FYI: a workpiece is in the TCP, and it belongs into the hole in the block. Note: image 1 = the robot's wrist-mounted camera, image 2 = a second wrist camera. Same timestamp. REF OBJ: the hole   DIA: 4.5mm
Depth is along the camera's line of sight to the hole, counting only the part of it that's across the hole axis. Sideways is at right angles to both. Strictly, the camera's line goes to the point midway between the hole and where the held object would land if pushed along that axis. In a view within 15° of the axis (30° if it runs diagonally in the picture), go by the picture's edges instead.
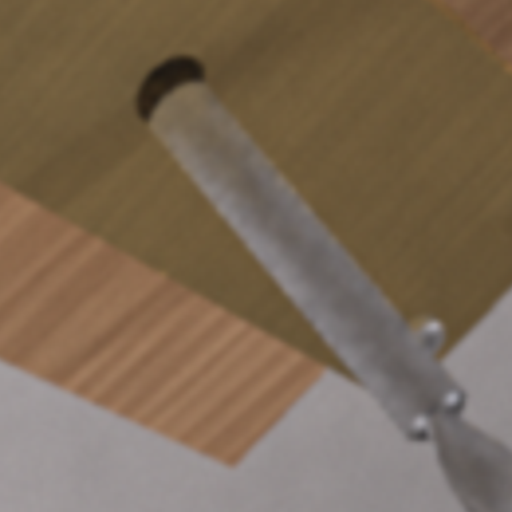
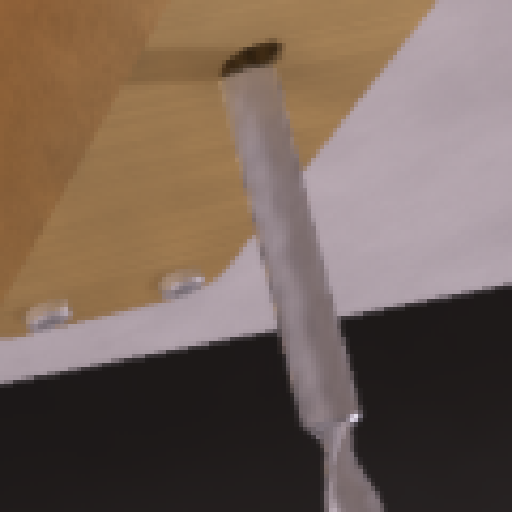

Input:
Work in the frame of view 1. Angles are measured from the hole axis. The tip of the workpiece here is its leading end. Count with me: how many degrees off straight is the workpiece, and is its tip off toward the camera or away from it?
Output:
12.4 degrees, toward the camera.

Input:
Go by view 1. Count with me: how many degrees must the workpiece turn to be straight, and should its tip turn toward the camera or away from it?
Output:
12.4 degrees, away from the camera.
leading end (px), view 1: [174, 102]
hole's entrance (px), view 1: [170, 89]
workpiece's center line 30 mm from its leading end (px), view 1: [475, 462]
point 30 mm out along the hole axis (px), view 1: [452, 406]
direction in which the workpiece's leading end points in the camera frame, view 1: [-0.58, -0.74, 0.35]
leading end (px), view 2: [246, 71]
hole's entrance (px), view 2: [252, 60]
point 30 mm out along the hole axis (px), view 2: [411, 431]
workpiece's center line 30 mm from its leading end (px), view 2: [343, 470]
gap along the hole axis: 0.5 mm
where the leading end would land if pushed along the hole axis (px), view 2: [244, 65]
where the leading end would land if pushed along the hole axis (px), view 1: [170, 97]

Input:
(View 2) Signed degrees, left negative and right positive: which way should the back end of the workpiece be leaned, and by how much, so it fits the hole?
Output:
+9.3°
